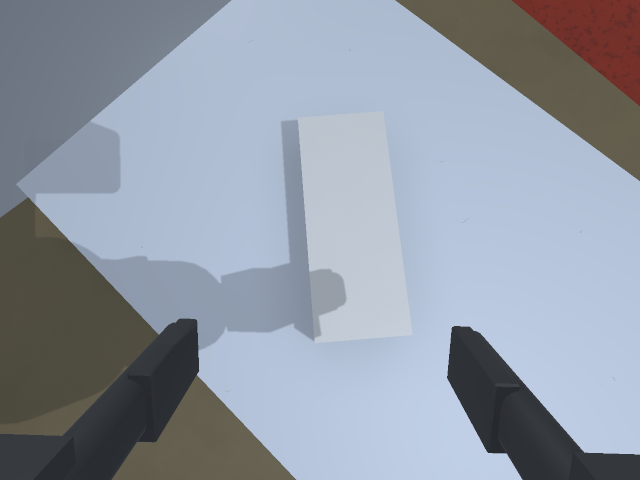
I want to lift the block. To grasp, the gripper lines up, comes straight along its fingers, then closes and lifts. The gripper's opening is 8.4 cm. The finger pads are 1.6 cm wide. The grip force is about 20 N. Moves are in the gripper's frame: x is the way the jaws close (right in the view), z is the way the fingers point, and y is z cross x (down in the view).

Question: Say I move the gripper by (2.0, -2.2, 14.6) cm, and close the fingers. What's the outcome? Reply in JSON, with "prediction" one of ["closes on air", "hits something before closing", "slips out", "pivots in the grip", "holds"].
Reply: {"prediction": "holds"}
